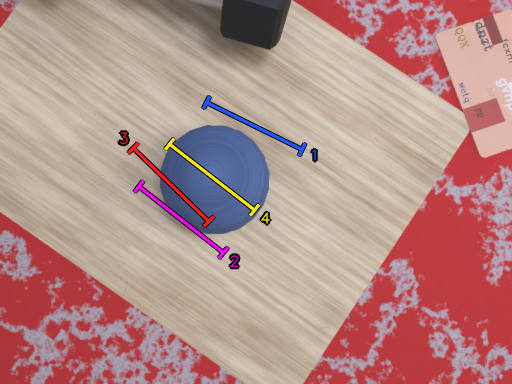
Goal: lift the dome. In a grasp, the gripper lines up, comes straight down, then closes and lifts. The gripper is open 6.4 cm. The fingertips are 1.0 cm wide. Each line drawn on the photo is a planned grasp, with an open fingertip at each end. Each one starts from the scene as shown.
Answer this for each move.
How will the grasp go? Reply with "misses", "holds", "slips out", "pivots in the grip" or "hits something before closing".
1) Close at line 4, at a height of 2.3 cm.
slips out
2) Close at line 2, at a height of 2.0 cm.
slips out
